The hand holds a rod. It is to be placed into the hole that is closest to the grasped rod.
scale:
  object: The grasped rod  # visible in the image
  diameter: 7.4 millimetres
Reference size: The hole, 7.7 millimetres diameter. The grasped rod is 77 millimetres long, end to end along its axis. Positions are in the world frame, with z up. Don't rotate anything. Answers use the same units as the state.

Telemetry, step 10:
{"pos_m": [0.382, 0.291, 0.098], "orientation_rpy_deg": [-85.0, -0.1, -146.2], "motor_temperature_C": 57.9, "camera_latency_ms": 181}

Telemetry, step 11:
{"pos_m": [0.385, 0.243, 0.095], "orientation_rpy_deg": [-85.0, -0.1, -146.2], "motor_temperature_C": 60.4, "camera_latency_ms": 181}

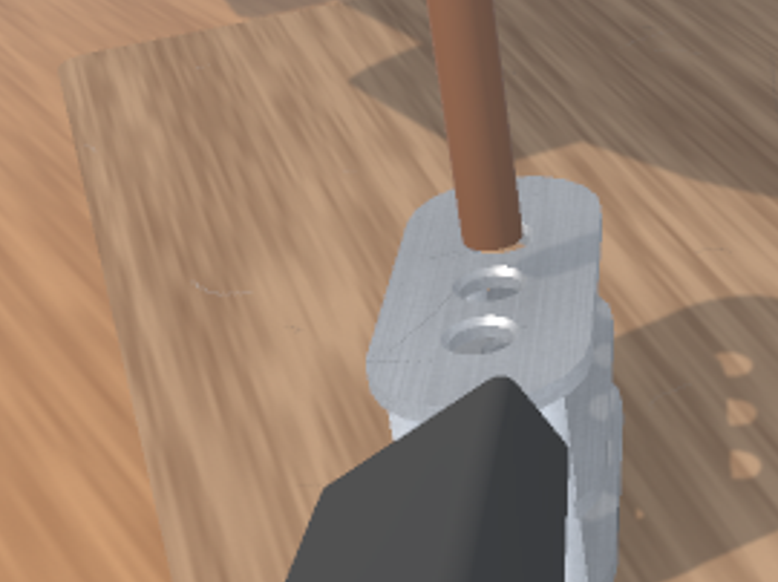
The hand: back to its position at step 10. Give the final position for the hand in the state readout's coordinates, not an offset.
[0.382, 0.291, 0.098]

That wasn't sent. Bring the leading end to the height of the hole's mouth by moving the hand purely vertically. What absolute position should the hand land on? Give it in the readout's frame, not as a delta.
[0.385, 0.243, 0.089]
